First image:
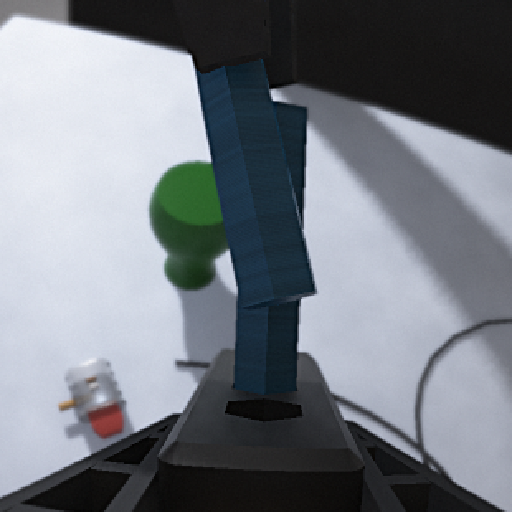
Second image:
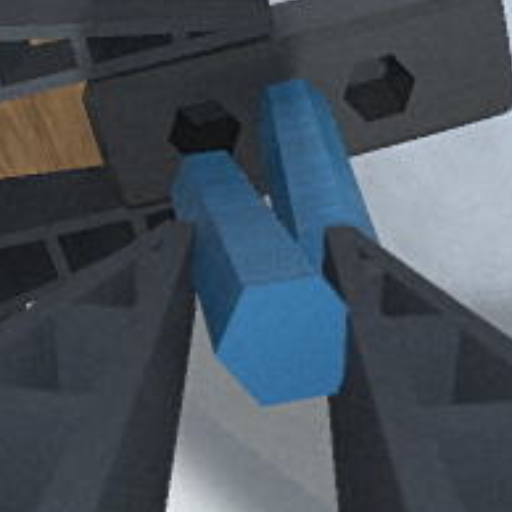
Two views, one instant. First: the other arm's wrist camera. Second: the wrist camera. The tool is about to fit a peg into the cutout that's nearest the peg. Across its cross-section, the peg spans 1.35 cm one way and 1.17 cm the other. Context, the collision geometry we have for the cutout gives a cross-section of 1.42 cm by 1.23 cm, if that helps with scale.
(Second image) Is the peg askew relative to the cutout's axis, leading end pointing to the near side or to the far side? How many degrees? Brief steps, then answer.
Leading end at (209, 186)
50 mm back along its center line: (253, 271)
If it were straight, that would be at (217, 378)
The difference has a component of 95.3 px to the near side
At about 6.74 px/mm, that's 95.3 / 6.74 = 14.1 mm
Its rear end leans asin(14.1 / 50) = 16° that way, so its leading end points to the far side
So: 16° to the far side
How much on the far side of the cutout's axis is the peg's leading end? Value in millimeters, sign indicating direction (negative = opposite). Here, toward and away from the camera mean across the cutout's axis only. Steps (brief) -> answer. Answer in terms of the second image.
The second image: leading end at (209, 186), cutout at (204, 133)
The first image: leading end at (280, 301), cutout at (264, 409)
Let g be the gap along the axis, d the offset away from the second image's camera, and s the offset to the right in the second image
s ≈ 0.6 mm
In the second image it looks 9.1 mm out along the axis: 0.41 g + 0.91 d = 9.1
In the first image it looks 17.2 mm out along the axis: 0.96 g - 0.06 d + 0.26 s = 17.2
Solving: g = 17.9 mm, d = 1.9 mm
So: 1.9
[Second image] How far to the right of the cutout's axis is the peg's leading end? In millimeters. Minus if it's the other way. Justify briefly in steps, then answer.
Leading end at (209, 186), cutout at (204, 133)
Gap along the axis ≈ 17.9 mm
Pushed straight in, it lands at (208, 141)
Its miss has a component of 3.4 px right
Scale that way ≈ 5.37 px/mm
Offset = 3.4 / 5.37 = 0.6 mm
So: 0.6
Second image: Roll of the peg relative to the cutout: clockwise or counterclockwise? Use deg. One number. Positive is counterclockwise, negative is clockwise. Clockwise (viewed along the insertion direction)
-8
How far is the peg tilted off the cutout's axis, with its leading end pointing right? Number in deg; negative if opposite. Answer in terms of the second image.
-5
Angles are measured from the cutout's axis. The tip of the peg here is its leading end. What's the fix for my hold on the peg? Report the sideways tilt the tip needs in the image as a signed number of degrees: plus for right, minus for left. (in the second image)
5°
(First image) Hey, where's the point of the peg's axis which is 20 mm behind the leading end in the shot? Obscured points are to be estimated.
(254, 183)
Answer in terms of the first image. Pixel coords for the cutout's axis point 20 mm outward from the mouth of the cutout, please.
(269, 287)
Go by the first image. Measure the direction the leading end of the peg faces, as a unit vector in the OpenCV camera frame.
[0.22, 0.96, -0.20]
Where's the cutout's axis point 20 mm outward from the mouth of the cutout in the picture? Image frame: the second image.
(205, 182)
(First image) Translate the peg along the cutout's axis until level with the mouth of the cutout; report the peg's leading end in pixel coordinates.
(276, 409)
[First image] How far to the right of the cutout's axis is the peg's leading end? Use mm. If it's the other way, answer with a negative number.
1.9
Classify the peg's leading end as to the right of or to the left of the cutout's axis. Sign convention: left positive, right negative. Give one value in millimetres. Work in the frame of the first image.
-1.9
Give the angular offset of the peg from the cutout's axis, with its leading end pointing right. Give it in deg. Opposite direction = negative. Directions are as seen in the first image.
15
